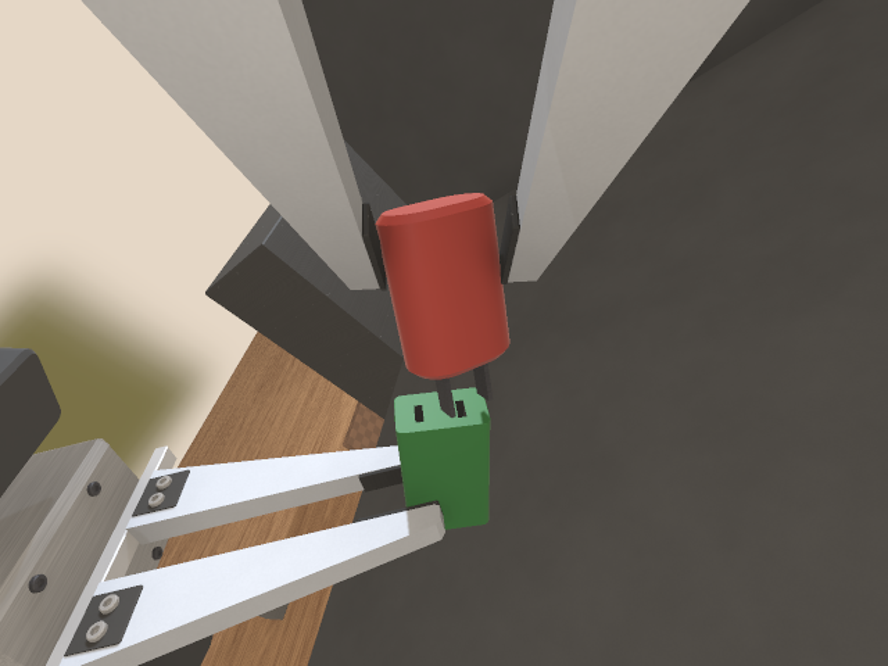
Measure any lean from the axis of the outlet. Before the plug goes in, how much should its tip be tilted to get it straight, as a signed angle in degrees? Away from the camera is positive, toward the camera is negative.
+12°

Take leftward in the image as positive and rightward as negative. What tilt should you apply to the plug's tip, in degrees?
7°

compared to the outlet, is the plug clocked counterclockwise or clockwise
counterclockwise

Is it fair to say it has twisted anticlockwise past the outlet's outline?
Yes

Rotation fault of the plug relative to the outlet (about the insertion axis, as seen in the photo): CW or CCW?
CCW

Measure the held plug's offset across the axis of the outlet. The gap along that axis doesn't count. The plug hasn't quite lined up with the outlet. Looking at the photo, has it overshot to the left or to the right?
It has overshot to the right.

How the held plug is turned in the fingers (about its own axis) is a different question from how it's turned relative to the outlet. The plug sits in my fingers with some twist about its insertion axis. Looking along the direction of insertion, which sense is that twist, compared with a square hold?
Counterclockwise

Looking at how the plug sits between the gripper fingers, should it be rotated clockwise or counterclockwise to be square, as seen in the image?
Clockwise

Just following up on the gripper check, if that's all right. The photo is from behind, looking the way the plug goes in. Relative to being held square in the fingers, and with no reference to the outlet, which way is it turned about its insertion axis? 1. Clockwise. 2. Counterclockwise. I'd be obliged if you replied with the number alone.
2

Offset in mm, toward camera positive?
2.8 mm

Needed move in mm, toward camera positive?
-2.8 mm

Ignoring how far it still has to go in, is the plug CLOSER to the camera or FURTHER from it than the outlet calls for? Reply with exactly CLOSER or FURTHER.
CLOSER
